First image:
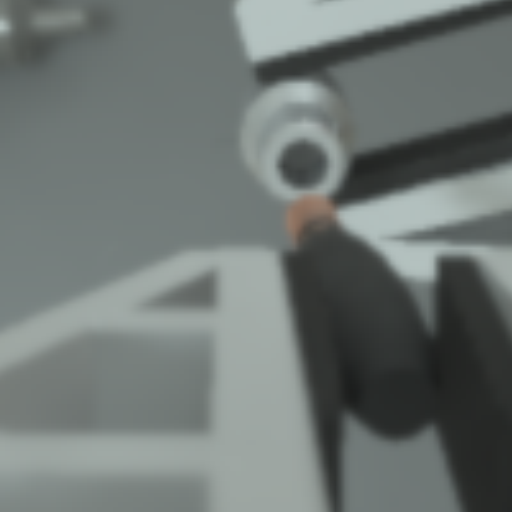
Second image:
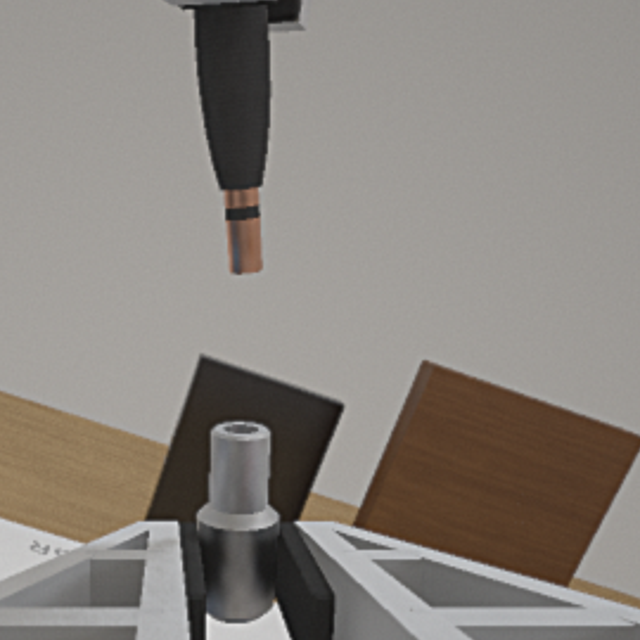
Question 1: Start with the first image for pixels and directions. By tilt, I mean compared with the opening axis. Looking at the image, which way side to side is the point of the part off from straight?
Left

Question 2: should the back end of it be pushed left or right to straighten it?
left

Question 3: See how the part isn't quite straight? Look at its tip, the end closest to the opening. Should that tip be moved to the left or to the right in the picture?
Right

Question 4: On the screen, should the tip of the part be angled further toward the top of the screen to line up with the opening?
No
